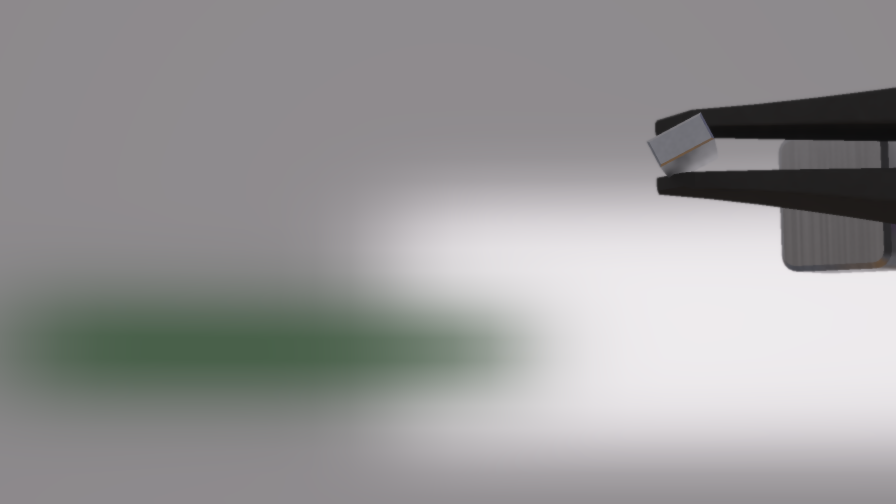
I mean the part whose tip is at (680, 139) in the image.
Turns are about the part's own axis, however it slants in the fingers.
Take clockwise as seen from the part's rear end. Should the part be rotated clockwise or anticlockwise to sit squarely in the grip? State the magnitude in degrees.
26° anticlockwise
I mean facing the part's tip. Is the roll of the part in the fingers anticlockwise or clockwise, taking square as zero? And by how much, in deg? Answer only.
26° anticlockwise
